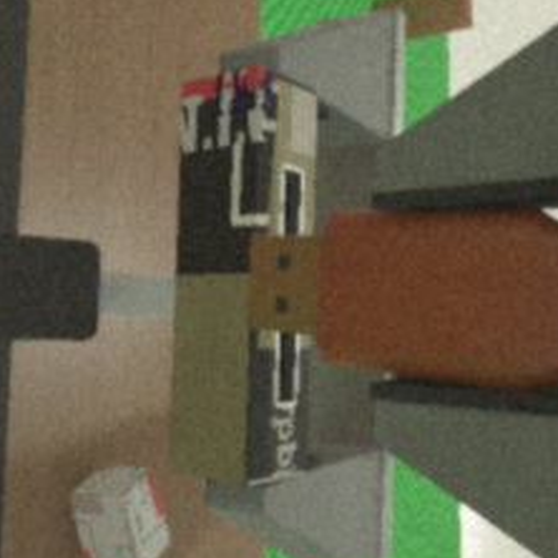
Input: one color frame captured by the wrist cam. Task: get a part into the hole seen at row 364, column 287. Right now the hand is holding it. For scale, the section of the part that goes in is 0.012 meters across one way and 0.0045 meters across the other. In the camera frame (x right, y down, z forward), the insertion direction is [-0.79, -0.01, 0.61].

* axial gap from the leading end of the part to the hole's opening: 12.3 mm
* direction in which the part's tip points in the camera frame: [-0.78, -0.08, 0.61]
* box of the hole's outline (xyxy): [276, 326, 296, 403]
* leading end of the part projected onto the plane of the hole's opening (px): (189, 281)

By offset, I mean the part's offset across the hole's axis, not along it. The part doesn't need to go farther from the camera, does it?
Yes, it does.

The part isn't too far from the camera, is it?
No, it isn't.

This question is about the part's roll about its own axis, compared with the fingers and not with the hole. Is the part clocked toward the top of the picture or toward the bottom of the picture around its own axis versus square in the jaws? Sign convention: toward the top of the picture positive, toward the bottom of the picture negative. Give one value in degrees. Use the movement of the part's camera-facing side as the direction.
0
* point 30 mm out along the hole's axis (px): (459, 376)
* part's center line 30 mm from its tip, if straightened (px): (477, 278)

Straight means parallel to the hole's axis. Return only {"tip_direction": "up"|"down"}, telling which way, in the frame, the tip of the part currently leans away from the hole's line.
{"tip_direction": "up"}

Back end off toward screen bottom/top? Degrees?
Toward screen bottom, 4°
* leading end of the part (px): (258, 280)
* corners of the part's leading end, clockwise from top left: (250, 233), (272, 235), (266, 326), (244, 327)
